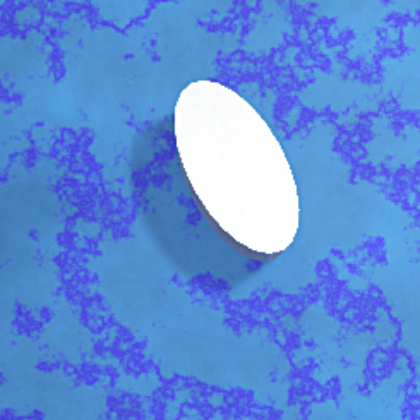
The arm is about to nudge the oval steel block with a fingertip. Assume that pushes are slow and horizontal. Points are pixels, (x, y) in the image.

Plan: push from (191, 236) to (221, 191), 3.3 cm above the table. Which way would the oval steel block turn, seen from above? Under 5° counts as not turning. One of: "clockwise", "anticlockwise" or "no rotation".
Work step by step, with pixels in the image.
In the image, it goes mostly up.
The center of mass is at (235, 174).
The push's line passes through the center of mass.
Pushing up, through the center of mass, slides it with almost no turn.
Answer: no rotation
